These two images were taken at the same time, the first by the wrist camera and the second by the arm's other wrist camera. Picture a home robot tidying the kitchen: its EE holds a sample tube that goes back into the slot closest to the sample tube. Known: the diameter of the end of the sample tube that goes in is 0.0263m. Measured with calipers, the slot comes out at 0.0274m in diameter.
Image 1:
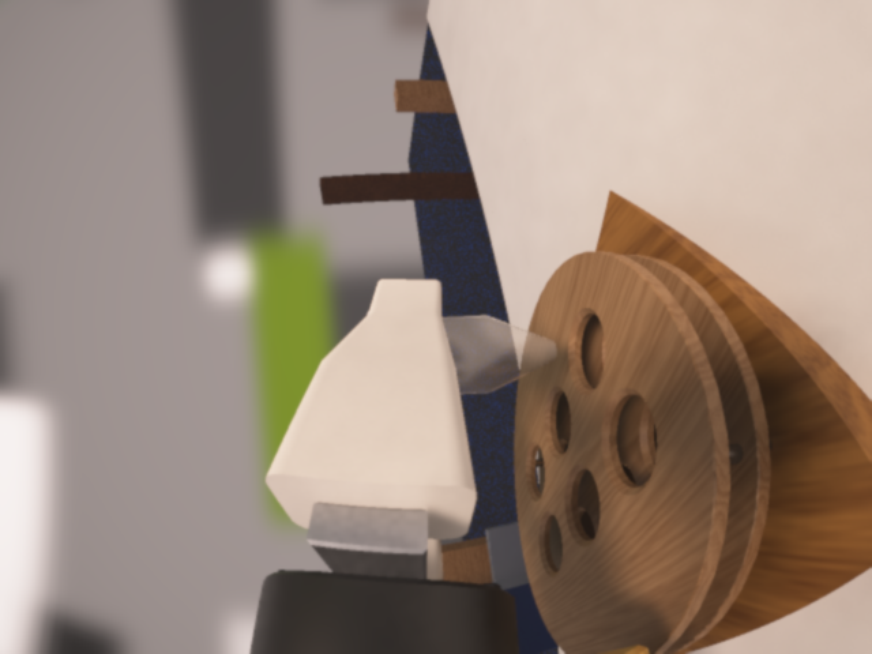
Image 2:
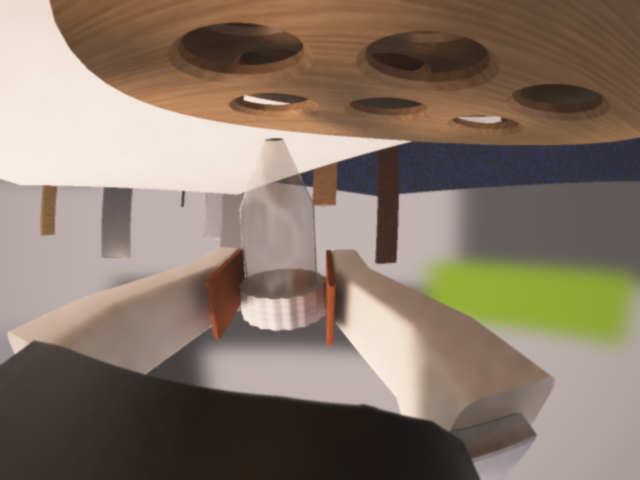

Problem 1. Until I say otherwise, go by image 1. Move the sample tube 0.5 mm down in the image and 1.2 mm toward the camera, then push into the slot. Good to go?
No. Swing the sample tube's rear end 3 degrees up in the image and 3 degrees toward the camera, pivoting on its tip. Then make that move, and push it straight in.
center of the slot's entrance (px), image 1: [585, 351]
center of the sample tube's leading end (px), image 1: [553, 350]
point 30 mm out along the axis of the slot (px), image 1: [504, 351]
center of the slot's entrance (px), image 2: [273, 106]
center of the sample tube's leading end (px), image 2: [273, 139]
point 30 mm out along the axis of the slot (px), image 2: [270, 191]
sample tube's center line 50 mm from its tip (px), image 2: [281, 277]
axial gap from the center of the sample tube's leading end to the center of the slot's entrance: 11.8 mm
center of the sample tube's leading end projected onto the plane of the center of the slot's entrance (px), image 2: [275, 107]
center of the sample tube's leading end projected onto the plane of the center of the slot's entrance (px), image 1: [583, 350]
